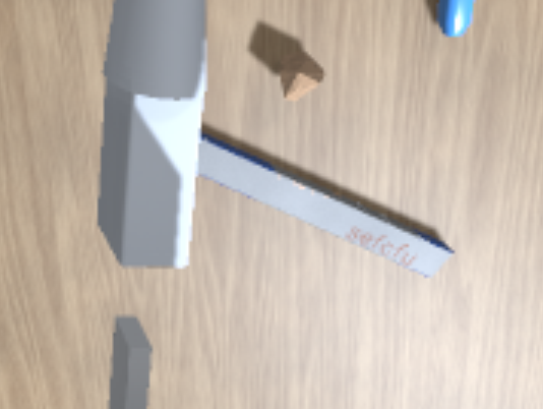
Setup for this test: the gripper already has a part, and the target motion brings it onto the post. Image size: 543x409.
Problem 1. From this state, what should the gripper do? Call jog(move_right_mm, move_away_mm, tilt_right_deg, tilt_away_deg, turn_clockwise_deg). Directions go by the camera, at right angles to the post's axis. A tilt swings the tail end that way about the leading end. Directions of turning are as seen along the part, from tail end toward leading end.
jog(0.0, 0.0, 0, 0, 0)
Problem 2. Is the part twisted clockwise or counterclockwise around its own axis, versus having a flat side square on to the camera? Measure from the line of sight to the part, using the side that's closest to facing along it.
Counterclockwise
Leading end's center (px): (139, 244)
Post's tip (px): (132, 331)
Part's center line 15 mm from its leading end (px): (148, 122)
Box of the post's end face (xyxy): [114, 315, 152, 347]
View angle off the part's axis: 65°
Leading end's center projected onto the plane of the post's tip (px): (132, 331)
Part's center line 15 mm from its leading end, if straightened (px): (148, 122)
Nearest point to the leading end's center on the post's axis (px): (139, 244)
